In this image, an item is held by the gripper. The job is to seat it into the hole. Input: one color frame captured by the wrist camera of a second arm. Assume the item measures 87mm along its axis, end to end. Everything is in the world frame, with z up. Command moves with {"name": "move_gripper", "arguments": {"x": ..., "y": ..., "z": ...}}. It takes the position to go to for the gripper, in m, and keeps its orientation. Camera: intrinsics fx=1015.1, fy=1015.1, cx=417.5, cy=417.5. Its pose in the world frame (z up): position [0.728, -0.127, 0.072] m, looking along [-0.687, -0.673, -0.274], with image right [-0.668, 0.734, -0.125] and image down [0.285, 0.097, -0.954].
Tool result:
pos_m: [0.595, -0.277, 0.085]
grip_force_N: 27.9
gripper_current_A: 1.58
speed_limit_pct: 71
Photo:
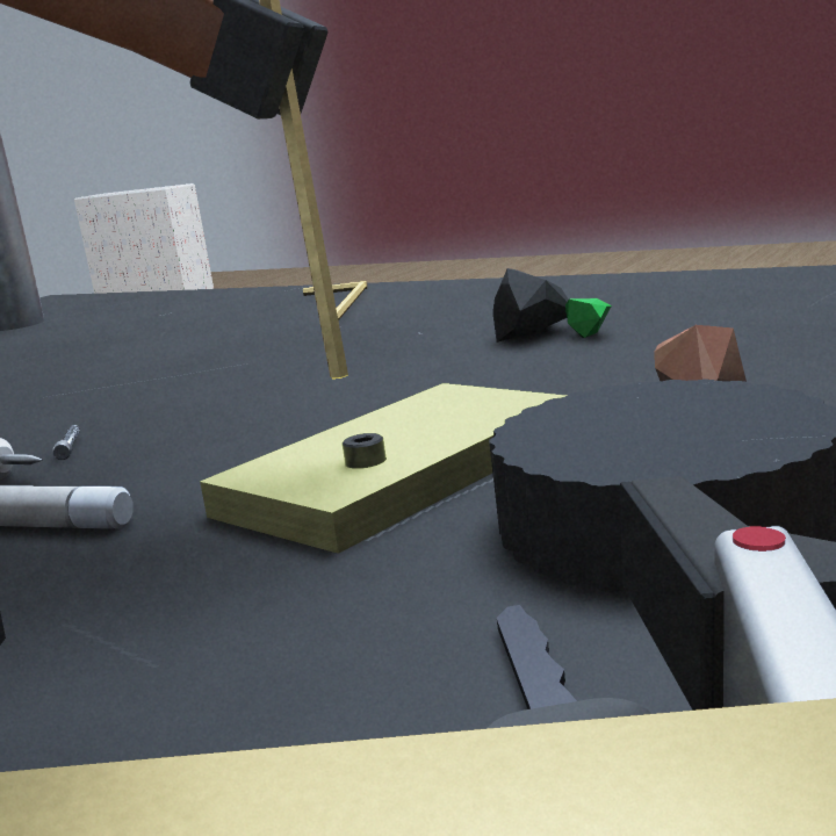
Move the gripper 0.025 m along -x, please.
{"name": "move_gripper", "arguments": {"x": 0.570, "y": -0.277, "z": 0.085}}
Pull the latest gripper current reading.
1.58 A
